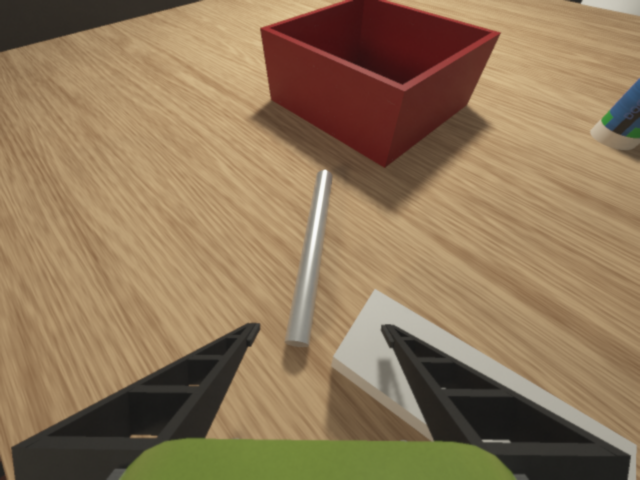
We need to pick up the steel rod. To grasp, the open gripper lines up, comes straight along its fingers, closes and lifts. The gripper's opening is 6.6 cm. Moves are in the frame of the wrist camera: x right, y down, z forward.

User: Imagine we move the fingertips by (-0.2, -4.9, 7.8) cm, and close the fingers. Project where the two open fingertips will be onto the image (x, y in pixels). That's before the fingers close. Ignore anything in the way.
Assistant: (279, 238) and (357, 239)

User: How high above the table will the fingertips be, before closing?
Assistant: 0.8 cm

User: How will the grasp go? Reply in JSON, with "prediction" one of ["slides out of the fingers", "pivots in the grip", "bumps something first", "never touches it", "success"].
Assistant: {"prediction": "success"}

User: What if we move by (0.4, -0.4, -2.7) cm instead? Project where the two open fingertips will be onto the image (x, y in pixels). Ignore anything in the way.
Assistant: (256, 336) and (404, 337)

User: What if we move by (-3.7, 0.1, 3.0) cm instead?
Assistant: (215, 312) and (314, 313)

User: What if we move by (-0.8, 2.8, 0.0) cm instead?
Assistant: (245, 376) and (365, 378)

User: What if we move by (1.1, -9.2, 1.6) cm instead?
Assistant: (284, 167) and (392, 168)
